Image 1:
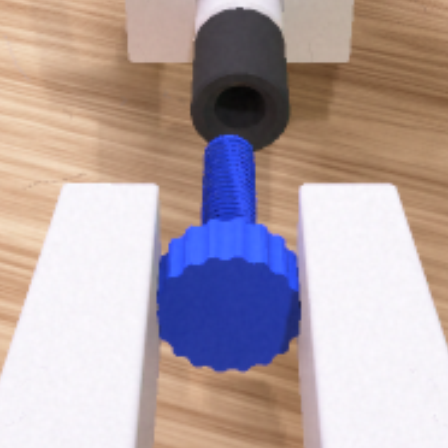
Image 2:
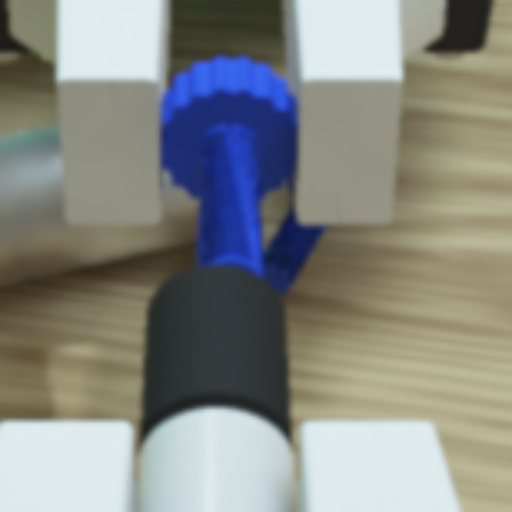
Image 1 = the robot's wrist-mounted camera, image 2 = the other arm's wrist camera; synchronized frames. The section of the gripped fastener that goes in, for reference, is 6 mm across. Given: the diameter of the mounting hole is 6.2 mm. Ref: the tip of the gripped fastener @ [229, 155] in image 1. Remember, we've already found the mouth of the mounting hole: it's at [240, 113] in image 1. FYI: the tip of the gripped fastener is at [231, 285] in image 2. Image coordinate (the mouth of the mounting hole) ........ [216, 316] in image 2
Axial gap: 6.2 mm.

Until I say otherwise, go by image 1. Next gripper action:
Move the gripped fastener 1.3 mm to the right and 1.7 mm toward the viewer. Then guide it straight in.
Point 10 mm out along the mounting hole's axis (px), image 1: [240, 162]
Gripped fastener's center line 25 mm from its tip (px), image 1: [228, 302]
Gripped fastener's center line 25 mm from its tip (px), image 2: [228, 126]
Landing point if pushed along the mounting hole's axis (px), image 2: [231, 331]
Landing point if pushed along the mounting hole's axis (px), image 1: [229, 125]
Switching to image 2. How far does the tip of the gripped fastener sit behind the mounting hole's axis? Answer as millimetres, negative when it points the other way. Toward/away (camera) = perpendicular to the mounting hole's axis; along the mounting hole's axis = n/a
1.7
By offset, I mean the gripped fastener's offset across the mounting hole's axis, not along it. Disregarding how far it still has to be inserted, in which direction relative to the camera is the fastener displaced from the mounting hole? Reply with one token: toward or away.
away
